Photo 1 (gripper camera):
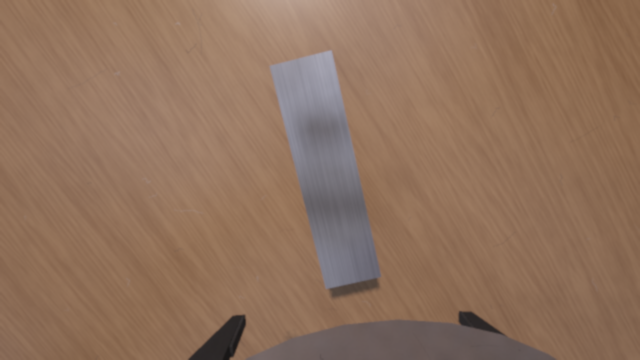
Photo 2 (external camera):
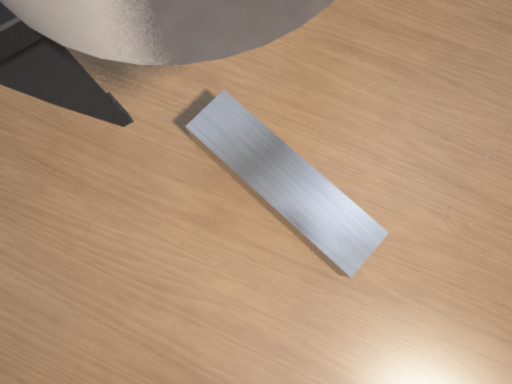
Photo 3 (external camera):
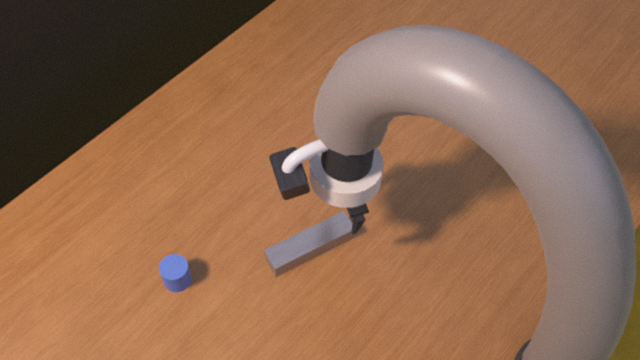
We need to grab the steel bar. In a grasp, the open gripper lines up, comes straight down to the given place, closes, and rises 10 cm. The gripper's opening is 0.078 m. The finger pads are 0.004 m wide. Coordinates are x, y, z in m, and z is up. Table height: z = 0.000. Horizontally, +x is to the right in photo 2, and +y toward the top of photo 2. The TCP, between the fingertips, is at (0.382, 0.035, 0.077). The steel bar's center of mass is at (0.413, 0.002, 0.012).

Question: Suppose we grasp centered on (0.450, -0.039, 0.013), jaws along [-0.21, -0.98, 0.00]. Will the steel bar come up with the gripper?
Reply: No.
